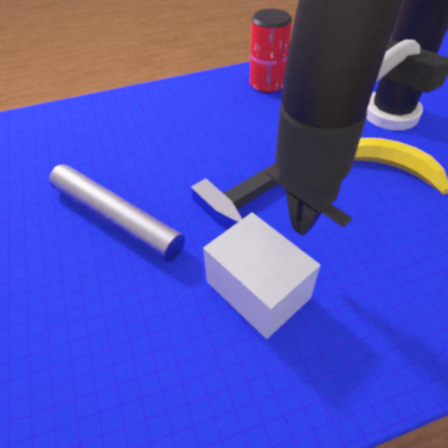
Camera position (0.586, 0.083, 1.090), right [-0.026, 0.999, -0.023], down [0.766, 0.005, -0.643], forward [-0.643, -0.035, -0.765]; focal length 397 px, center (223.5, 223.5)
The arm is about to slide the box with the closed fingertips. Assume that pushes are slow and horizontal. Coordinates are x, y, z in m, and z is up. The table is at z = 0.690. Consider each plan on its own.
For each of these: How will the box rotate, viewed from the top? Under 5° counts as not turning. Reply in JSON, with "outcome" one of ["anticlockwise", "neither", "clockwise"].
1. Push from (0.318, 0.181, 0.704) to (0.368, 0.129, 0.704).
{"outcome": "clockwise"}
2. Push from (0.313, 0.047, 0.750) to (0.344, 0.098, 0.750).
{"outcome": "neither"}
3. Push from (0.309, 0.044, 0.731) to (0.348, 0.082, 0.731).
{"outcome": "anticlockwise"}
